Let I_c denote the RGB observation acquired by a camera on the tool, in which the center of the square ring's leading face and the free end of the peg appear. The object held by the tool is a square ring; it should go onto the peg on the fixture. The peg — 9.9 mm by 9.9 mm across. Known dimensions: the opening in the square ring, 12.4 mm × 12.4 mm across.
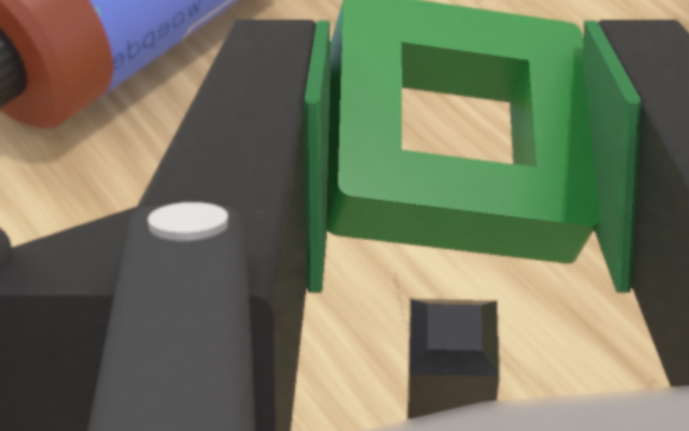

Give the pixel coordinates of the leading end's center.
(449, 145)
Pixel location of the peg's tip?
(454, 326)
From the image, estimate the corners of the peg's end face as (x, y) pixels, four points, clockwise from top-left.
(427, 303), (481, 304), (482, 350), (427, 349)
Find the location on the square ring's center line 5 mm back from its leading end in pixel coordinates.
(462, 115)
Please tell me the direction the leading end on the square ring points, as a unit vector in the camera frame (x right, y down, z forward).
[-0.21, 0.61, 0.76]
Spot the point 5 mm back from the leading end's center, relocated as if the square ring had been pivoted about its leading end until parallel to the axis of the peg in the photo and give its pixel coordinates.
(451, 111)
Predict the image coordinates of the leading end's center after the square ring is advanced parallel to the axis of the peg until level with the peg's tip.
(439, 318)
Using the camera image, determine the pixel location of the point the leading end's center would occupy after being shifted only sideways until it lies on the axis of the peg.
(466, 154)
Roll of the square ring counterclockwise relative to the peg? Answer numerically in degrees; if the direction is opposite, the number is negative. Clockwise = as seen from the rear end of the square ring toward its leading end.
+2
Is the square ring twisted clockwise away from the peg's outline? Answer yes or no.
No
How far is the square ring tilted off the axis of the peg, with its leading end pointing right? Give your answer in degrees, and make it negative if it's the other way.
-12
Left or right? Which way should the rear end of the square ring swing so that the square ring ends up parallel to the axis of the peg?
Left
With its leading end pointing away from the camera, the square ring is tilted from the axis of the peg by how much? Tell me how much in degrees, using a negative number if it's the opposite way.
+3
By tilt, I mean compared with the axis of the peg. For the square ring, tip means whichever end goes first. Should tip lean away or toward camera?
toward
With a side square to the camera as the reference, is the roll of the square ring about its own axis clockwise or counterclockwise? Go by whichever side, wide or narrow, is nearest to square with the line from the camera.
Counterclockwise
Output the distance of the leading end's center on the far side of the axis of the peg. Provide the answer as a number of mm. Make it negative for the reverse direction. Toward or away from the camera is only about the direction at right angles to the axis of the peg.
+0.9
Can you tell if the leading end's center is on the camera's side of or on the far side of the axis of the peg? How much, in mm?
Far side, 0.9 mm
